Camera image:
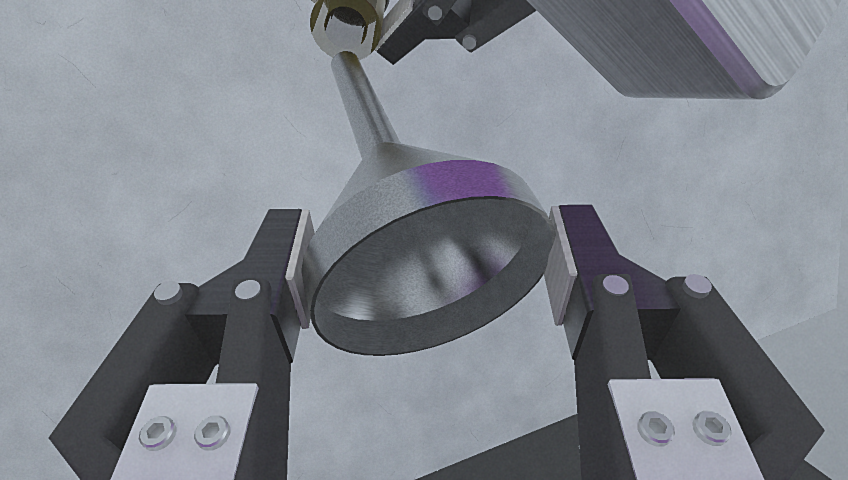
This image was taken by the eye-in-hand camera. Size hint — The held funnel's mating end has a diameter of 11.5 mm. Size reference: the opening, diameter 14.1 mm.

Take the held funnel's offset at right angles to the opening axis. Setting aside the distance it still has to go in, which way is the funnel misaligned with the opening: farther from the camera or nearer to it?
Farther
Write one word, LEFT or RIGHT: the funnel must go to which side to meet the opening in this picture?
LEFT
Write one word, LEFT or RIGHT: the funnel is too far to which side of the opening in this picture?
RIGHT
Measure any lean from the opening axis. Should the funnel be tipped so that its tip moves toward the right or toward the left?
Its tip should move toward the right.
